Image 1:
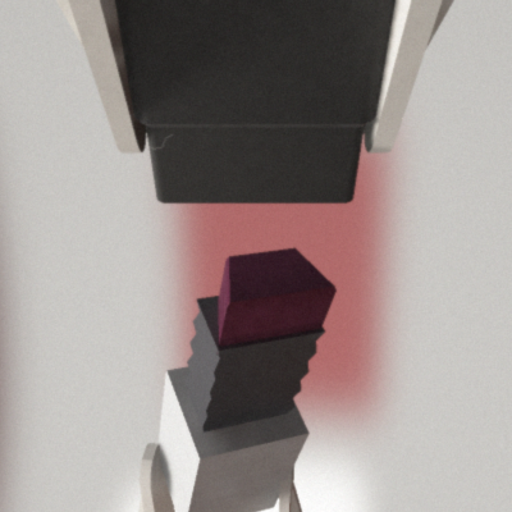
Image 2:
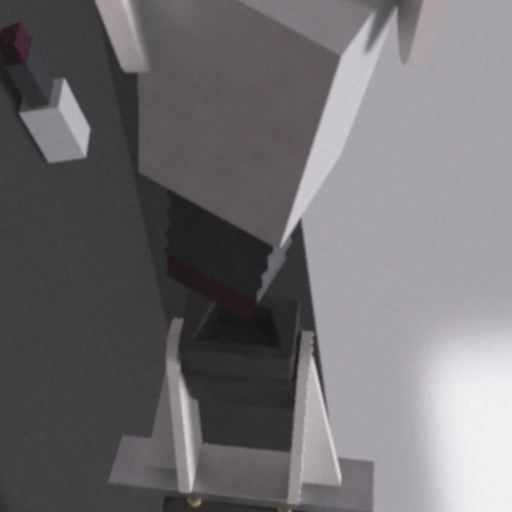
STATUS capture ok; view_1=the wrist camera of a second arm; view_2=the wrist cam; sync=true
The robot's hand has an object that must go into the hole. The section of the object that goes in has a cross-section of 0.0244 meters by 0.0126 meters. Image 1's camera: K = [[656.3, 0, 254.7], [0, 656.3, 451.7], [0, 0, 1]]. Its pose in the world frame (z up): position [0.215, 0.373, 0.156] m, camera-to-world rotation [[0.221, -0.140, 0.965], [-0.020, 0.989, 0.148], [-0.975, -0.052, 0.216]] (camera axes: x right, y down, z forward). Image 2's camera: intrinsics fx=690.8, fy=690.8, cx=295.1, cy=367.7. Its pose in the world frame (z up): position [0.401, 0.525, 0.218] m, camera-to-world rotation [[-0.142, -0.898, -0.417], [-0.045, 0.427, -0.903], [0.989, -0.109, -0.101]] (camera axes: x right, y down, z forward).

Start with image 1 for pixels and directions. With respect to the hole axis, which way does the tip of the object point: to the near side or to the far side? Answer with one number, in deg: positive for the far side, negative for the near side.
-0.1
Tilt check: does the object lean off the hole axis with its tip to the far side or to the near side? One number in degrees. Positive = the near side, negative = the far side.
+0.1
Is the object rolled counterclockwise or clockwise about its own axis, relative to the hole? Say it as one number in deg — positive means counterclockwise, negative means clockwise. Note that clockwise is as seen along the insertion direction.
-20.9
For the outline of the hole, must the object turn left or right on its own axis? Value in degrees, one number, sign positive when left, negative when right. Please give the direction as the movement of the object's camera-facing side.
+20.9
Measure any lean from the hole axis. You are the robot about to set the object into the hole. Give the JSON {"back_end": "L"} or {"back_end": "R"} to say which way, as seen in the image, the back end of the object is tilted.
{"back_end": "L"}
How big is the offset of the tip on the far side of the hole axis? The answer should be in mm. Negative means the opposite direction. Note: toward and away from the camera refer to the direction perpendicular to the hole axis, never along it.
-1
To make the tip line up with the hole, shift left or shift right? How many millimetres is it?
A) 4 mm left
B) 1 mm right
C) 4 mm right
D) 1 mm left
A
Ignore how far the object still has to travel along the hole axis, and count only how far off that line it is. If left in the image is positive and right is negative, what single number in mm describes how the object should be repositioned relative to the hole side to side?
+4 mm
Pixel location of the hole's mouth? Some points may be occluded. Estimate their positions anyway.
(255, 166)
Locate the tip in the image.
(273, 272)
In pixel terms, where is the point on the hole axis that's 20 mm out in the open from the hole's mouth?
(255, 255)
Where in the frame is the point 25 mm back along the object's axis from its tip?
(251, 350)
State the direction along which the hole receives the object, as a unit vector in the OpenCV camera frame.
[0.00, -0.52, -0.86]
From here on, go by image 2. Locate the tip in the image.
(220, 282)
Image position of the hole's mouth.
(240, 323)
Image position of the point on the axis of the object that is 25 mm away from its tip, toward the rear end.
(231, 225)
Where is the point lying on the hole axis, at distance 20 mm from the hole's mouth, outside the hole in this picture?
(236, 286)
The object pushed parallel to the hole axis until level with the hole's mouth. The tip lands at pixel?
(226, 325)
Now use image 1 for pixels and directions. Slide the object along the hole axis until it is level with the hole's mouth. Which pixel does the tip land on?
(276, 170)
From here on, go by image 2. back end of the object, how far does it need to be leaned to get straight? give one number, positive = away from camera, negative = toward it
+2.3°
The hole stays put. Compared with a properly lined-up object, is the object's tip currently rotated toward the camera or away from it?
The tip is rotated 2.3° away from the camera.
